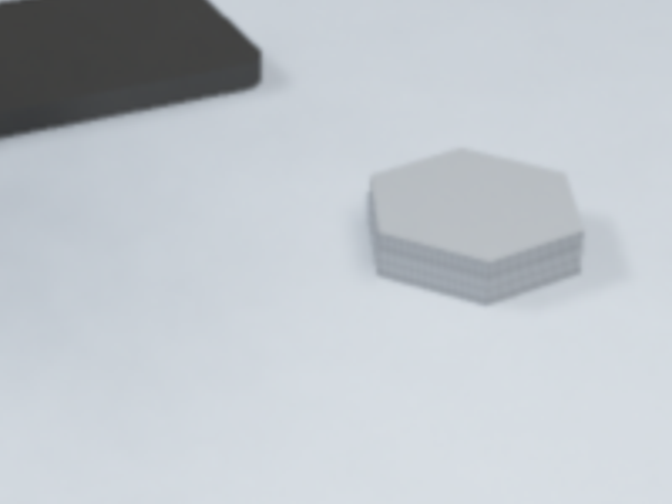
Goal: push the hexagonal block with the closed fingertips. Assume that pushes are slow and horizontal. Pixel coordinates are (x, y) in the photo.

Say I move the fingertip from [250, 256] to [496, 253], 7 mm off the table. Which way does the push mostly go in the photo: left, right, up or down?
right

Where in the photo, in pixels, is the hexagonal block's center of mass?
[473, 224]

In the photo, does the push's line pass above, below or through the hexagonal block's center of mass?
Below it

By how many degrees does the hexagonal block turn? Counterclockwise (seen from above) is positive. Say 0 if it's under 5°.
36
